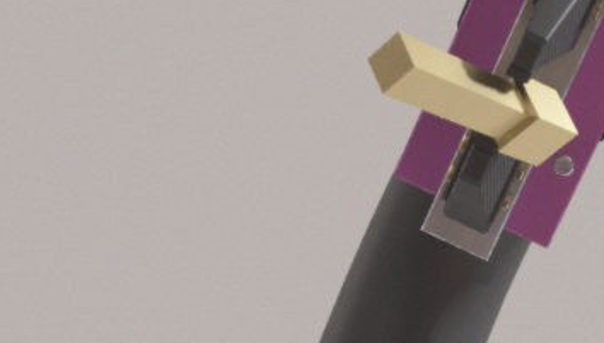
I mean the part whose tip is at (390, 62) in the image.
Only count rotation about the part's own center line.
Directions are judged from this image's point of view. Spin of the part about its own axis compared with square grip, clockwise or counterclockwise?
Clockwise

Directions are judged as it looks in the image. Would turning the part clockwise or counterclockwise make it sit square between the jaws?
Counterclockwise
